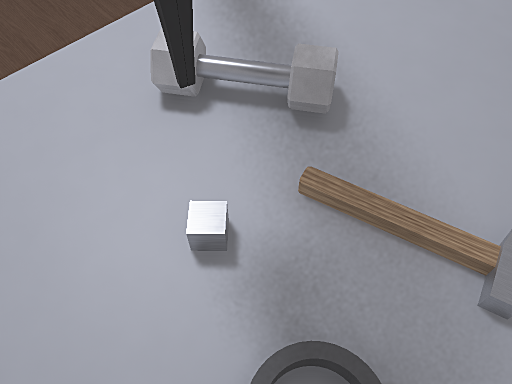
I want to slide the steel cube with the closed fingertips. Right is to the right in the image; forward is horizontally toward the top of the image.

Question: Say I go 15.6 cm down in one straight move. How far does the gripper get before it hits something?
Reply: About 14.2 cm
